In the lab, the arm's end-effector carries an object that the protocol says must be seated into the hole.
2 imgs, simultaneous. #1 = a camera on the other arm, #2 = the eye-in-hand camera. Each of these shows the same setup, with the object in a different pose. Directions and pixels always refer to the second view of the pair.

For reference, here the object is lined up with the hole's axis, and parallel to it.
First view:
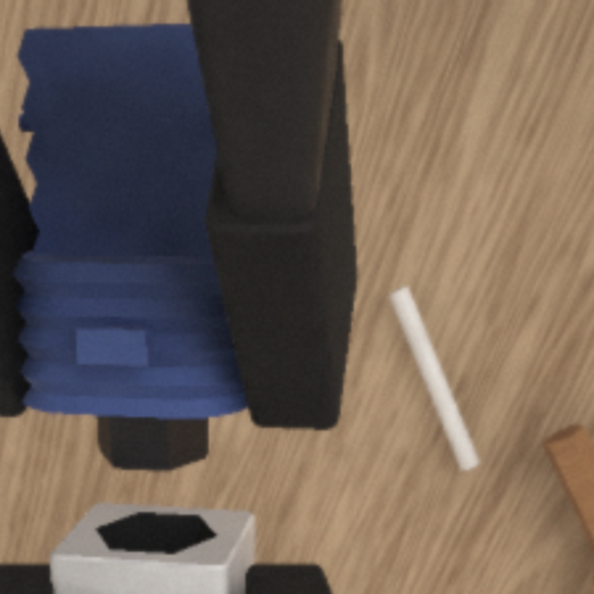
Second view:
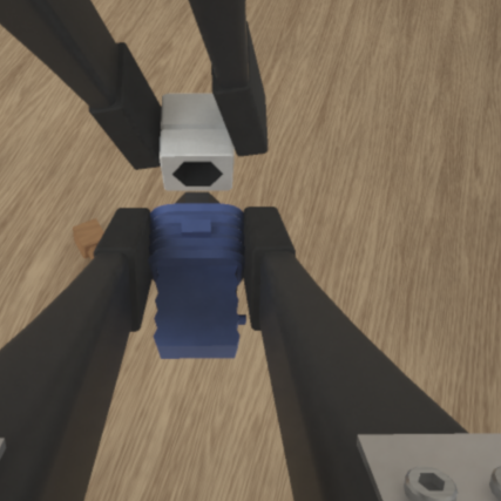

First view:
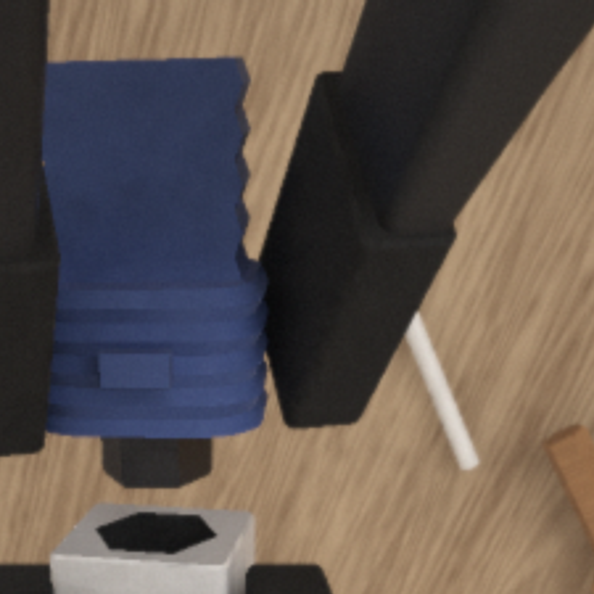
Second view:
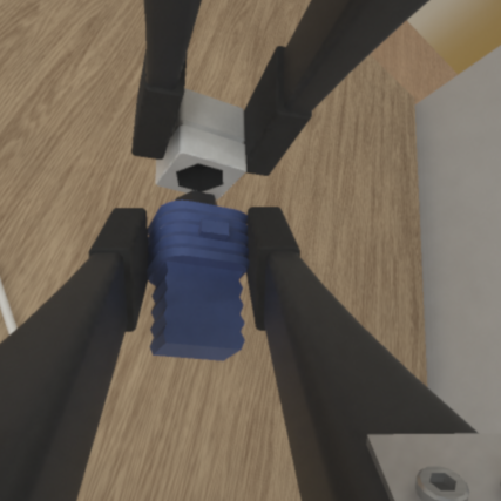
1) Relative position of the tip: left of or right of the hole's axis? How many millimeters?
0.9 mm left
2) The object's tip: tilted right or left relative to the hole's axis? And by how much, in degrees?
0 degrees
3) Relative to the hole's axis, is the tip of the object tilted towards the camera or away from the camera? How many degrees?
0 degrees

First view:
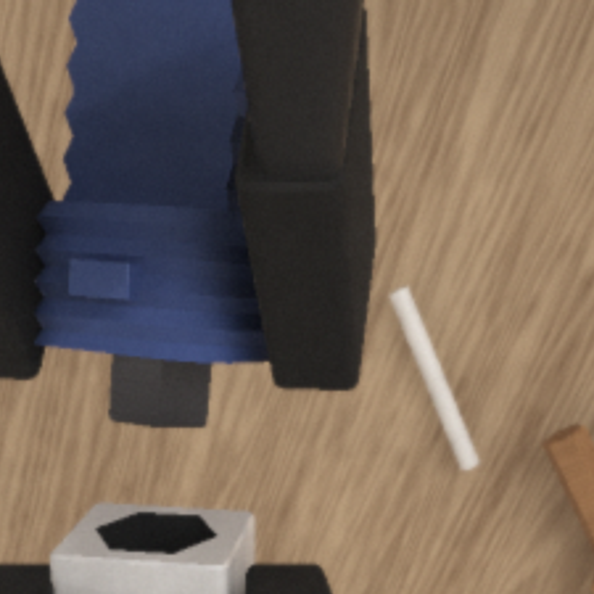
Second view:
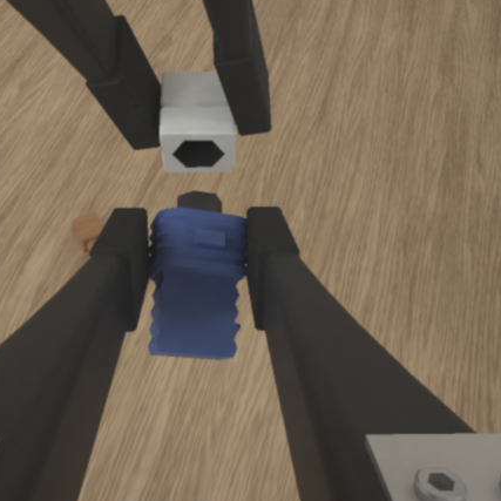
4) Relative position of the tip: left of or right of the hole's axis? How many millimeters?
0.5 mm right
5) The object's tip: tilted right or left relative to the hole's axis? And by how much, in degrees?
3 degrees right
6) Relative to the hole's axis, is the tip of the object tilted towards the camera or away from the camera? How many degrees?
10 degrees towards

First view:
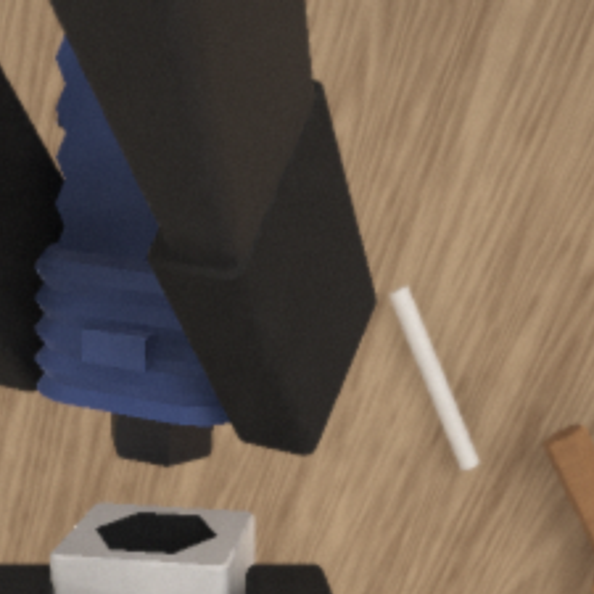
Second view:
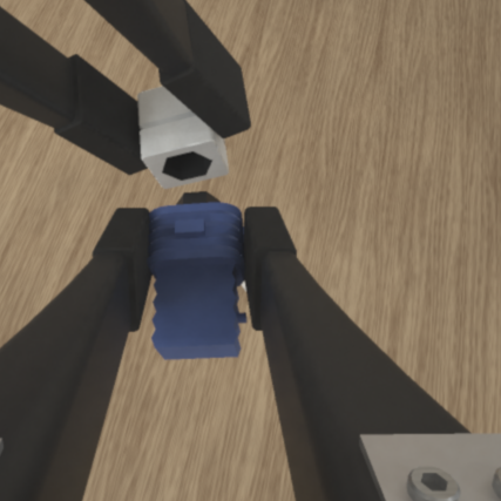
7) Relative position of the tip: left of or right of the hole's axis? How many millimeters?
2.1 mm right
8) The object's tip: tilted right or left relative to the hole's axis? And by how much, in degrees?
5 degrees right
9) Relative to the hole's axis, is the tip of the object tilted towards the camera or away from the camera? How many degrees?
2 degrees away
